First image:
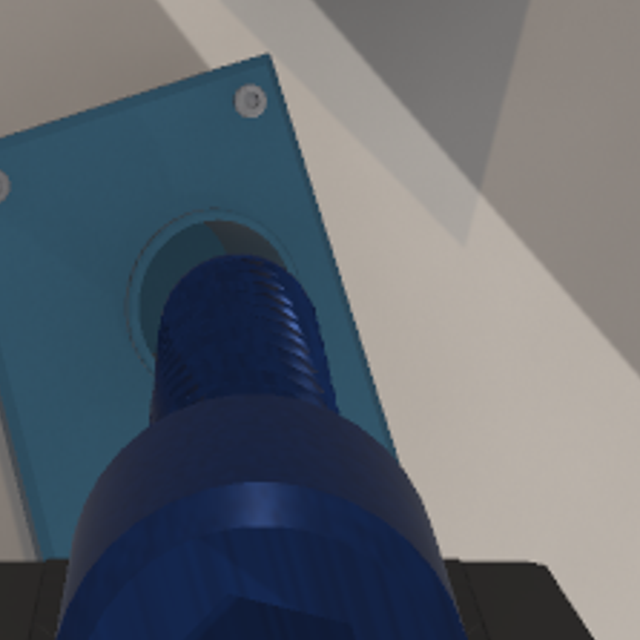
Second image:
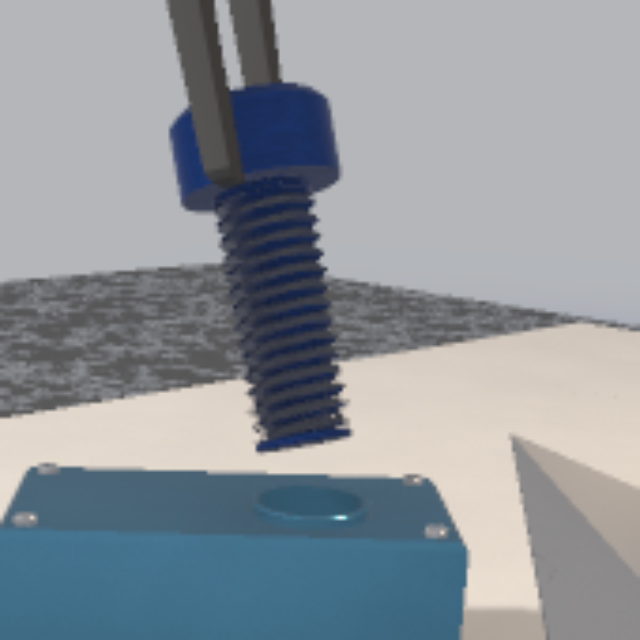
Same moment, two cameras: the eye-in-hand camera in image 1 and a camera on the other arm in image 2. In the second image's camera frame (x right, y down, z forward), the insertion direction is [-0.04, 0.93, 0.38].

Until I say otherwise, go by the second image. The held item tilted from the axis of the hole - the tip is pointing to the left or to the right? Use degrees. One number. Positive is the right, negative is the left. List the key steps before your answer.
Tip at (304, 444)
50 mm back along its center line: (260, 183)
If it were straight, that would be at (318, 172)
The difference has a component of 59.5 px to the left
At about 5.39 px/mm, that's 59.5 / 5.39 = 11.0 mm
Its back end leans asin(11.0 / 50) = 13° that way, so its tip points to the right
Answer: 13

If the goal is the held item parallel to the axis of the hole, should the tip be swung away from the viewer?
Yes
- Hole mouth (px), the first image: (217, 304)
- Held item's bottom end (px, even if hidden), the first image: (238, 329)
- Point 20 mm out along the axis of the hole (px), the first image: (257, 322)
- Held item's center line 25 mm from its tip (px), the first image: (244, 434)
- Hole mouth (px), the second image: (310, 500)
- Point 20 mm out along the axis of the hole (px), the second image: (316, 399)
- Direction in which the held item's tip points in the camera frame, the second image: [0.17, 0.98, 0.09]
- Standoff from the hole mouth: 11.0 mm
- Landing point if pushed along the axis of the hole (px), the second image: (301, 499)
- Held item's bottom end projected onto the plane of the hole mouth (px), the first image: (216, 319)

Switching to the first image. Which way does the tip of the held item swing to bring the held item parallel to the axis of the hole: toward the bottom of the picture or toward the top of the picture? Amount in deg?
16° down

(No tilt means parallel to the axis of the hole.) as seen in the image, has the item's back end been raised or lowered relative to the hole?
it's been lowered.
